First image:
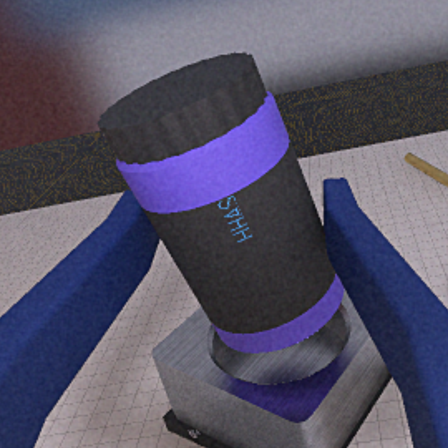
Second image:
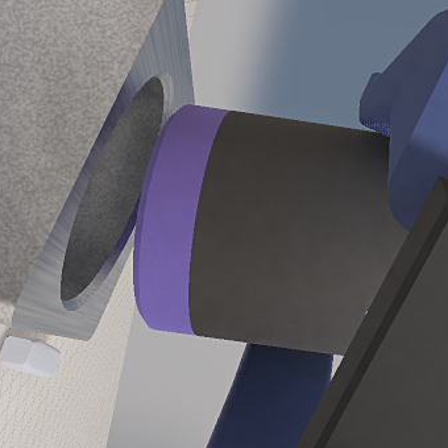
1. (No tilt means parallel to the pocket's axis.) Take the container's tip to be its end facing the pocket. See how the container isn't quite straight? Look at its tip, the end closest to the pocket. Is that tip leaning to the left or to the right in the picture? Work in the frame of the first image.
Right
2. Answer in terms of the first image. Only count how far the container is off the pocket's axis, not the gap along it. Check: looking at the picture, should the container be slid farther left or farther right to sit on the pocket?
Farther left
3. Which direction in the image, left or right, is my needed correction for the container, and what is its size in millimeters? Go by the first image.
Left, 2.7 mm
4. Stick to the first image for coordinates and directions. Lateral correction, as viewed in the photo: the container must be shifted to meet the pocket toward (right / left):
Left
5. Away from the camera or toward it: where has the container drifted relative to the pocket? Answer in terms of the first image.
Away from it
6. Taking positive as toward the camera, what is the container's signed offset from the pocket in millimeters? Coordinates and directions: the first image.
-1.0 mm
